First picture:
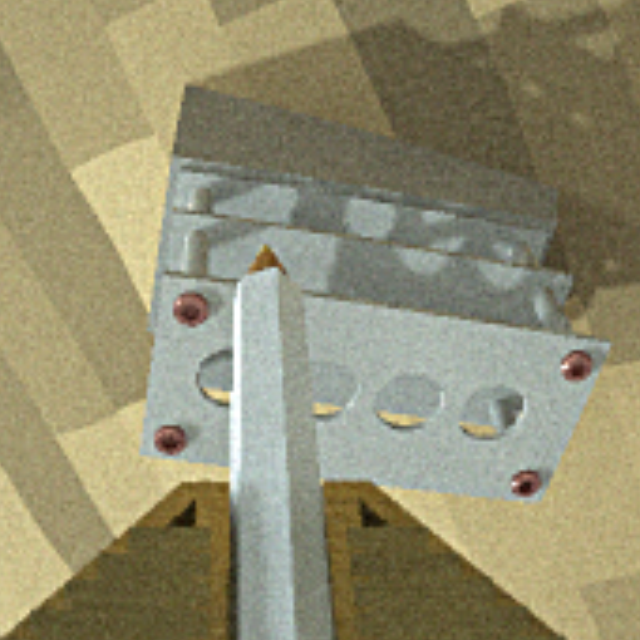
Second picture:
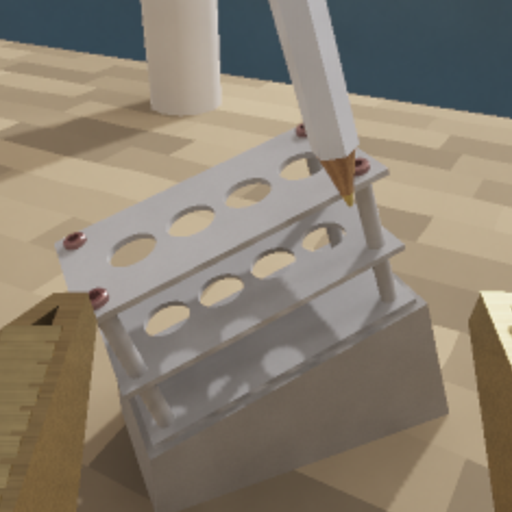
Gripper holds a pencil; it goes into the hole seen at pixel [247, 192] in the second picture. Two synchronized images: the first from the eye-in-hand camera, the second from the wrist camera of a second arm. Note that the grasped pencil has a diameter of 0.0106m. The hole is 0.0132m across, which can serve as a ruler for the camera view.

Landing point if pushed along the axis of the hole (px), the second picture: x=351, y=211
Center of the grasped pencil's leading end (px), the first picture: x=265, y=247
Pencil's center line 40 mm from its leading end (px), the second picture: x=308, y=45

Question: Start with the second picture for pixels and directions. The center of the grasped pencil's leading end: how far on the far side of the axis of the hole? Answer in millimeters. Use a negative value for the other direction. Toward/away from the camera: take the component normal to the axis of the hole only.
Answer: -22.2

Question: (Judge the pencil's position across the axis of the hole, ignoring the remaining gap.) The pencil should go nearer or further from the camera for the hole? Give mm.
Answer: Further, 22.2 mm.
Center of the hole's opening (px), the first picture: x=322, y=391
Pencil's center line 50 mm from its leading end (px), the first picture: x=273, y=443
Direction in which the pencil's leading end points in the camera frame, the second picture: [0.28, 0.79, 0.55]

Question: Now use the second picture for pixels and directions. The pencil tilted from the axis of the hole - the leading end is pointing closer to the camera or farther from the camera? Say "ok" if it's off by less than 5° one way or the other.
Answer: ok
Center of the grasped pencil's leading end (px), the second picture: x=350, y=205
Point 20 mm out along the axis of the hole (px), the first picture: x=330, y=462
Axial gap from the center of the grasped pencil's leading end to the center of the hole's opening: 1.7 mm
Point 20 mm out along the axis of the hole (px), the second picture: x=223, y=127
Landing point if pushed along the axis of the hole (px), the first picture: x=265, y=242

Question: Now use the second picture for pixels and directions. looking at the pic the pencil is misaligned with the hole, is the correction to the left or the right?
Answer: to the left

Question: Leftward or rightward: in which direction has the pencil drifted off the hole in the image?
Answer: Rightward
